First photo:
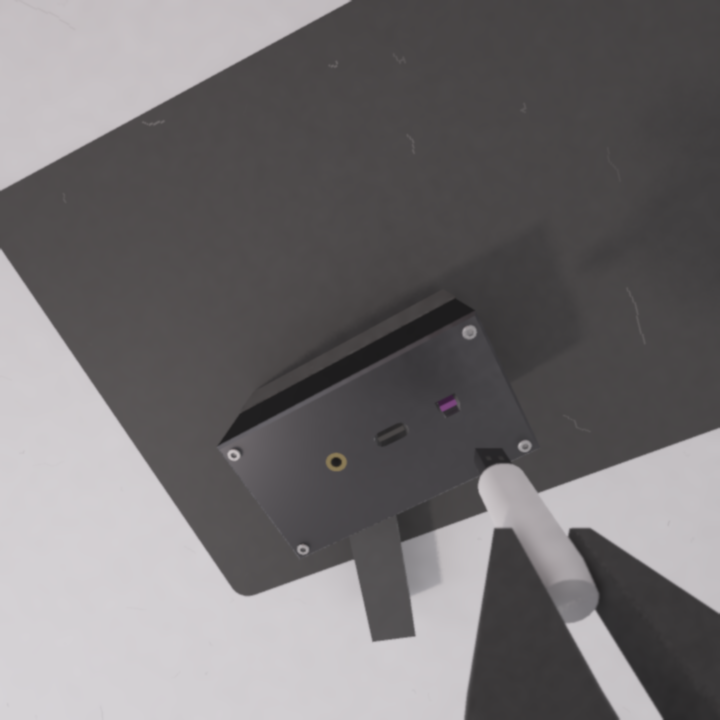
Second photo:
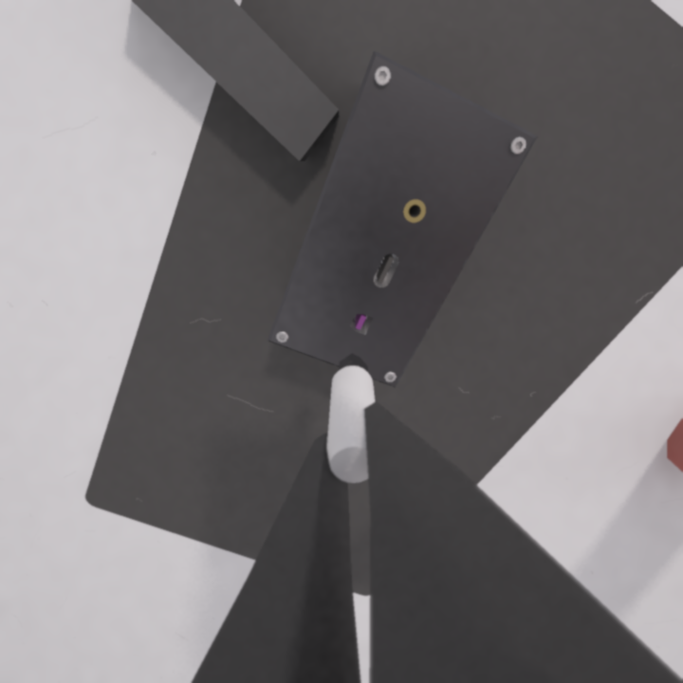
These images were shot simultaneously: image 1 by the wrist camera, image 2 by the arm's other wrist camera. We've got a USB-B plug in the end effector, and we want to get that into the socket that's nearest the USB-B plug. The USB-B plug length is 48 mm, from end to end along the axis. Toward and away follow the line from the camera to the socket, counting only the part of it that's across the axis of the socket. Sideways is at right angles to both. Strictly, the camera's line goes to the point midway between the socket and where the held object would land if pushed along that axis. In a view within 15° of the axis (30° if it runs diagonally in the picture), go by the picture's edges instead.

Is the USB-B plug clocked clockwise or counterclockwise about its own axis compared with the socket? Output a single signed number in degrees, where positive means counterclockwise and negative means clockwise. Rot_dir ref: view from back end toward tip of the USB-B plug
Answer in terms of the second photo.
-29
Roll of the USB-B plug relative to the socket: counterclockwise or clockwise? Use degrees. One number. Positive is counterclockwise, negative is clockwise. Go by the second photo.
-29
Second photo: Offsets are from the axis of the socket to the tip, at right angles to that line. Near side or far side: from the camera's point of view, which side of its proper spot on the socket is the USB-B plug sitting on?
Far side
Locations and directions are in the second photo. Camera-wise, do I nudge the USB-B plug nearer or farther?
nearer
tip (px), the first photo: (487,458)
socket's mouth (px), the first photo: (448,406)
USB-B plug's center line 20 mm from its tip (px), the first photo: (512,502)
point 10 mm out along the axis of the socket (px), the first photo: (455,417)
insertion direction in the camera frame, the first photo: [0.00, -0.29, 0.96]
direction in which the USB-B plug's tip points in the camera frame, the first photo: [0.00, -0.31, 0.95]
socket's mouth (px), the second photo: (361,323)
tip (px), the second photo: (352,364)
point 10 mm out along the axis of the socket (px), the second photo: (362,333)
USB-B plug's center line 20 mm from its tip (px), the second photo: (352,397)
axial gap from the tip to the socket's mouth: 34 mm
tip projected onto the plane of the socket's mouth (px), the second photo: (350,325)
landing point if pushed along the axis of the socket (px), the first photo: (459,411)
